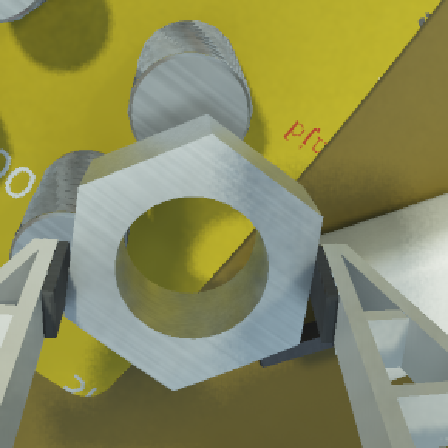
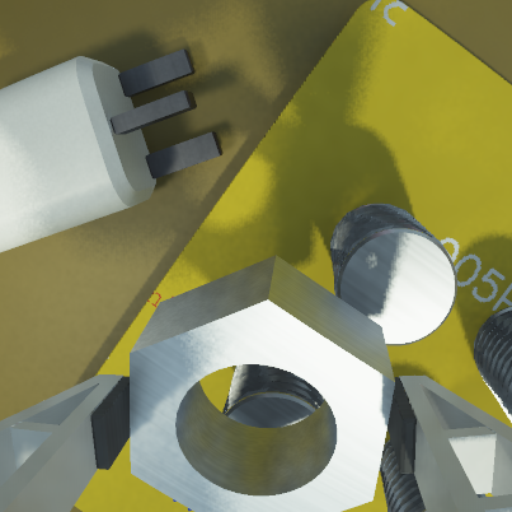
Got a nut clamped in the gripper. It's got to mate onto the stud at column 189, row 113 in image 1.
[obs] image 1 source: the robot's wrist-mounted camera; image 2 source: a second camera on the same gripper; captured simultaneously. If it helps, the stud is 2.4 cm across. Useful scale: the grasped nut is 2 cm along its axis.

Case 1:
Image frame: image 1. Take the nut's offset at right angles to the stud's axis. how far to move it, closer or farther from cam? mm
closer, 20.0 mm

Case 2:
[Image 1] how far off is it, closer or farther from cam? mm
farther, 20.0 mm

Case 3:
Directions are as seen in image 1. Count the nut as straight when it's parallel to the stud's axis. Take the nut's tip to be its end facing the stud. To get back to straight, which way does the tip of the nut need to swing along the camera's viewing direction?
Toward the camera

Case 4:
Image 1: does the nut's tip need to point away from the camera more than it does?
no

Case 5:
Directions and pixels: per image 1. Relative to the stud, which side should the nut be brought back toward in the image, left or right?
Right

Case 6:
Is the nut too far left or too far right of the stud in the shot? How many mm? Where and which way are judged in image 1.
Left, 0.7 mm

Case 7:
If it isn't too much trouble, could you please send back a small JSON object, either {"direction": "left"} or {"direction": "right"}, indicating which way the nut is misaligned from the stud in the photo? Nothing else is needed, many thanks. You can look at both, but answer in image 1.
{"direction": "left"}
